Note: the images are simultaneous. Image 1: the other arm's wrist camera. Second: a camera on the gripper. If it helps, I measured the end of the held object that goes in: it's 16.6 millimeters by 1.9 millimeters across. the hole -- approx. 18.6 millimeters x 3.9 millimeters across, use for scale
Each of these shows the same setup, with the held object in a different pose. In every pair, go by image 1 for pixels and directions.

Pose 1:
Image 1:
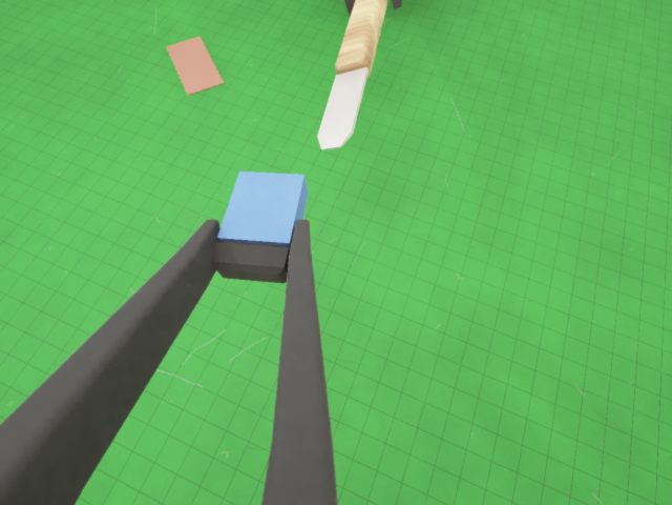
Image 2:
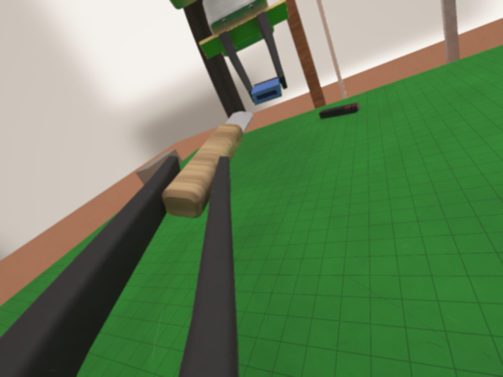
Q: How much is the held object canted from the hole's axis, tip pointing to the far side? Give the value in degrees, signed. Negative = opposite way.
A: +4
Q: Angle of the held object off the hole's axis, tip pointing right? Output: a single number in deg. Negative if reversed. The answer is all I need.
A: -4
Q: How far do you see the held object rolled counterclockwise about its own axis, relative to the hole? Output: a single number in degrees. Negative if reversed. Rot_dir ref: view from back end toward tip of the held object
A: -19
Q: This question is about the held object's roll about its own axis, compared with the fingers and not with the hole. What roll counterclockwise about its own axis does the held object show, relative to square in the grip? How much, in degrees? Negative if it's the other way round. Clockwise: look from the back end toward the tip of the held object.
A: 0
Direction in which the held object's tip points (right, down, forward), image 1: [-0.20, 0.89, -0.41]

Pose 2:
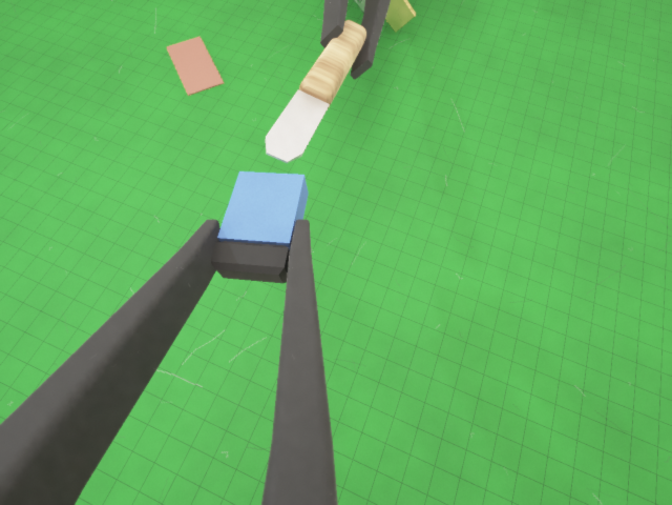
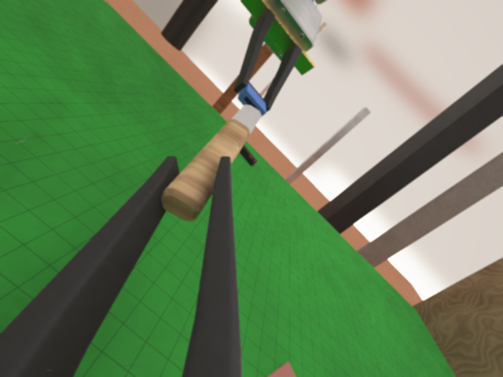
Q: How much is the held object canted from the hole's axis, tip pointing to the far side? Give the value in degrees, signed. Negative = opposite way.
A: -6
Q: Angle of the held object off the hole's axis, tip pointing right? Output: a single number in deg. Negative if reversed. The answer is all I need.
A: -11
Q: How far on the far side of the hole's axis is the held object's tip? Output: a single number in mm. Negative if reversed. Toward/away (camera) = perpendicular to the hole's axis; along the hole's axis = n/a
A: -2
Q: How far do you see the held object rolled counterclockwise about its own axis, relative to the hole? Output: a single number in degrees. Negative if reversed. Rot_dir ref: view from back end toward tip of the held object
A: +20
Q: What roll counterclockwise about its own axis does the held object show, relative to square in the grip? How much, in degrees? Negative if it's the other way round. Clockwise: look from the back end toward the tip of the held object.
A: -29
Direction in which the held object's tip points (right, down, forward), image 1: [-0.26, 0.76, -0.59]

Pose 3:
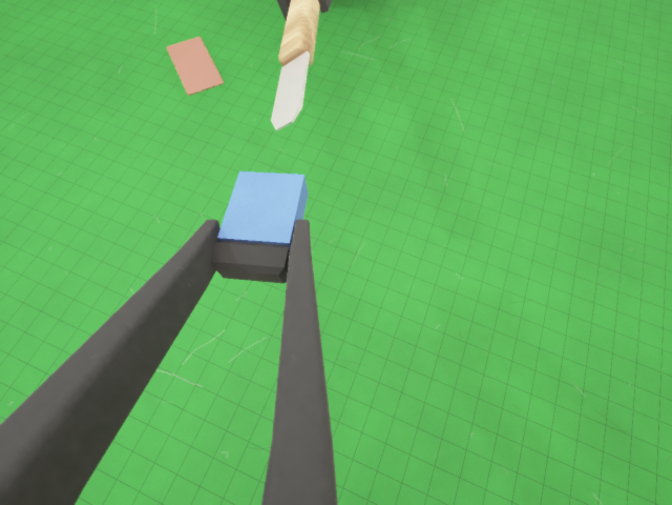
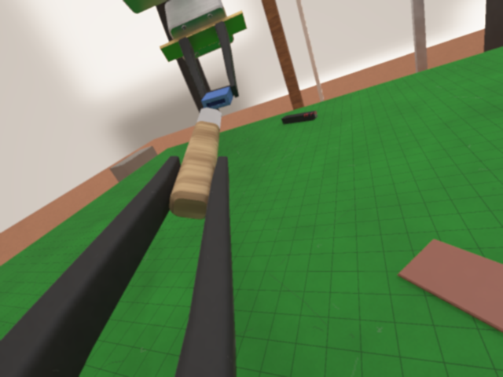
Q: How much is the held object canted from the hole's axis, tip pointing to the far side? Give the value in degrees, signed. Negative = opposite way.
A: -4
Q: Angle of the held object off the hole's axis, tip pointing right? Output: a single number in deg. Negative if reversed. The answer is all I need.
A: +4
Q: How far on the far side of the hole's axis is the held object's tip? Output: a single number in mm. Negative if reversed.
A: -1
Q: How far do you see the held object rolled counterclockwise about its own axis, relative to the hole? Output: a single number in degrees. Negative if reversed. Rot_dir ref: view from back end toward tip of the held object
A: -28
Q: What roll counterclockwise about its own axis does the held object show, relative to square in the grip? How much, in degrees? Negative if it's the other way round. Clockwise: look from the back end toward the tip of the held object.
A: -13
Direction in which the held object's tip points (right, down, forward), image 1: [-0.04, 0.87, -0.50]
